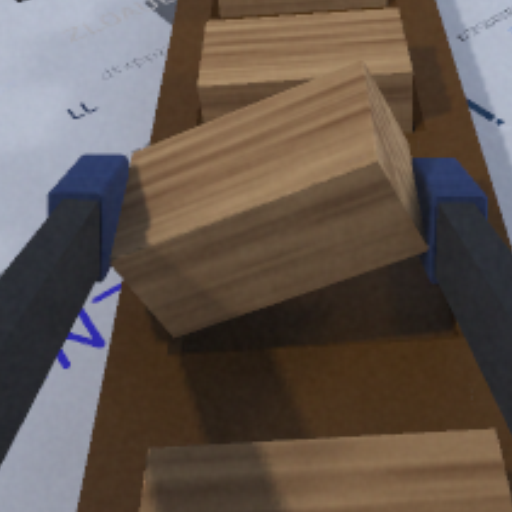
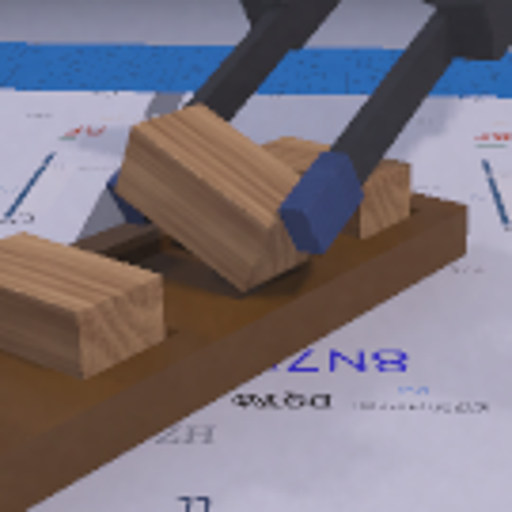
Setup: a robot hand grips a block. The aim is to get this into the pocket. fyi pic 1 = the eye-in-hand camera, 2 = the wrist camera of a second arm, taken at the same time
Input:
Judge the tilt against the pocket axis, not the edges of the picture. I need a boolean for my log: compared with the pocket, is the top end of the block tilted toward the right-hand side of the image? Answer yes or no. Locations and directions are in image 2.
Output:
yes
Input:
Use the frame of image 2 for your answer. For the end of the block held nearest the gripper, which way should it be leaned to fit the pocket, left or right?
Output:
left
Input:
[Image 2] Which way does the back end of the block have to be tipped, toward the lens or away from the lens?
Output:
Away from the lens
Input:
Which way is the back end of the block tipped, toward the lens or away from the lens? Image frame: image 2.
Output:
Toward the lens
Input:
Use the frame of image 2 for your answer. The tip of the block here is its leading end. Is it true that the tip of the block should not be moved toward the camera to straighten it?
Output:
No
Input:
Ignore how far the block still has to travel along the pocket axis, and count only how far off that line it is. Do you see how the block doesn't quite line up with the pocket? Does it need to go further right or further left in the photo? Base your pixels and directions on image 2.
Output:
It needs to go further left.
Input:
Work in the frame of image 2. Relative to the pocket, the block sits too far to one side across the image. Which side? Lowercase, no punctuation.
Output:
right
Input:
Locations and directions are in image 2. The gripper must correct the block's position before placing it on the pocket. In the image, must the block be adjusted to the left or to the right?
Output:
To the left
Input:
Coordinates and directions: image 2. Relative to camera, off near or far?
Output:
Near
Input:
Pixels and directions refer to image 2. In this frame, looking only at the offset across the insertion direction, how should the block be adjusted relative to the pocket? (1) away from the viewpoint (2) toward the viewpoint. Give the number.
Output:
1
